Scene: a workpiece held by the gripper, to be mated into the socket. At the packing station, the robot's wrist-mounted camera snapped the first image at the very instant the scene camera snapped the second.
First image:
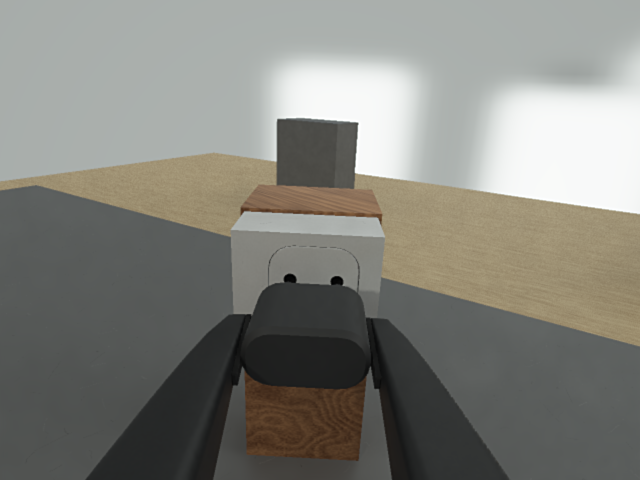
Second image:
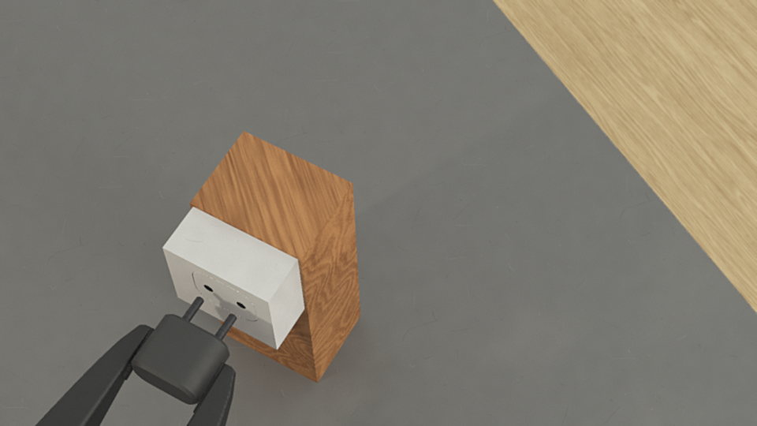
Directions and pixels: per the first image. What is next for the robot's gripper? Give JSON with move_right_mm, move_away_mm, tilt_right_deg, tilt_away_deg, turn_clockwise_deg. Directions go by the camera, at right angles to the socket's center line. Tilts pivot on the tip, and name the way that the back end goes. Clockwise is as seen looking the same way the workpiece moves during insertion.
{"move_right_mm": 0.0, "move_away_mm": 0.3, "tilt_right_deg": 0, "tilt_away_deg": 0, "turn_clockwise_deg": 0}

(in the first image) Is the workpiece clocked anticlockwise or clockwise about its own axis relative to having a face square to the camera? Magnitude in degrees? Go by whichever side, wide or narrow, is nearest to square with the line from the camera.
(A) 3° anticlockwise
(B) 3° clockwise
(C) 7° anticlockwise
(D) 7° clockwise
A
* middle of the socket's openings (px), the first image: (313, 280)
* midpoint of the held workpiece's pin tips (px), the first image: (312, 287)
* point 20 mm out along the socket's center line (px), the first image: (311, 304)
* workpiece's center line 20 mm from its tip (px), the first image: (310, 313)
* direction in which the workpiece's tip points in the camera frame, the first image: [0.03, -0.34, 0.94]
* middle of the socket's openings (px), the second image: (224, 296)
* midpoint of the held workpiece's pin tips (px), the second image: (217, 307)
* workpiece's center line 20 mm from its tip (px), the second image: (194, 339)
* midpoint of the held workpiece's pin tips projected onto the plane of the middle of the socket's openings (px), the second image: (224, 296)
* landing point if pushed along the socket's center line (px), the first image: (313, 280)
